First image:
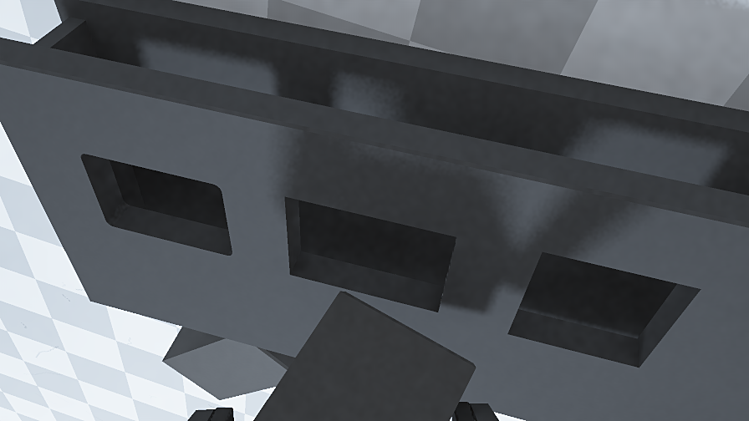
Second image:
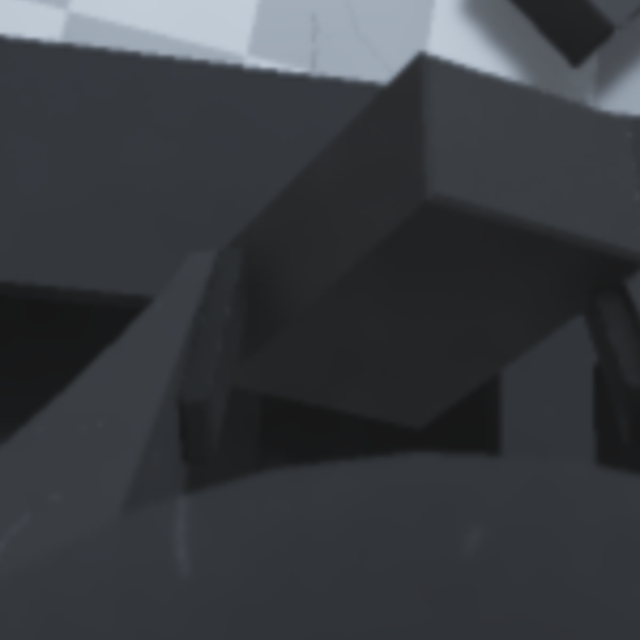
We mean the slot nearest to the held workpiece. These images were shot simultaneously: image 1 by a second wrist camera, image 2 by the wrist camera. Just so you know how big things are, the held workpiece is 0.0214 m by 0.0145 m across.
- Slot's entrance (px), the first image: (365,257)
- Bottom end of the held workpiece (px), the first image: (404,341)
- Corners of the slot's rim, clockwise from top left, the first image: (284,196), (457,237), (438,312), (289,274)
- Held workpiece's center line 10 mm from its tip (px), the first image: (370,400)
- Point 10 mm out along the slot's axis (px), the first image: (347,309)
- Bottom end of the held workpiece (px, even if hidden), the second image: (320,338)
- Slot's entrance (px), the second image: (383,420)
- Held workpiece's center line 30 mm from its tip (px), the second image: (484,199)
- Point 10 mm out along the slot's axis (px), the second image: (408,402)
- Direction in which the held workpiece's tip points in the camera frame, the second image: [-0.48, 0.57, 0.66]
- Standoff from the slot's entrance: 9 mm
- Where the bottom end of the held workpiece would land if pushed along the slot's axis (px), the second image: (301,358)
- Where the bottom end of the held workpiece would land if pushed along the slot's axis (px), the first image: (417,292)

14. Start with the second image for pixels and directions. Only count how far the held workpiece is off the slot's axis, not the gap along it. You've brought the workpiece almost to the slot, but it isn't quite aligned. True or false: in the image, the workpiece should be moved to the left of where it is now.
False

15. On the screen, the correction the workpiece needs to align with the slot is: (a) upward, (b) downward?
(b) downward

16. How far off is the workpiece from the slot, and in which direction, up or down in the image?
6 mm up

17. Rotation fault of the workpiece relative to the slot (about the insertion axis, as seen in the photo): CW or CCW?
CW

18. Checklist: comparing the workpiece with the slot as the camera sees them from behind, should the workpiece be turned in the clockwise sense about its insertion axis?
No

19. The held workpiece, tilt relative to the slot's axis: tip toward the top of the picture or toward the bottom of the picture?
Down

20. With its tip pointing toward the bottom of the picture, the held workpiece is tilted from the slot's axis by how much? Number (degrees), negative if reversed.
12

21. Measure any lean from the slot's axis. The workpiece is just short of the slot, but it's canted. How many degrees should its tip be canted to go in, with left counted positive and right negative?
-16°

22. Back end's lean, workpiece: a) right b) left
a
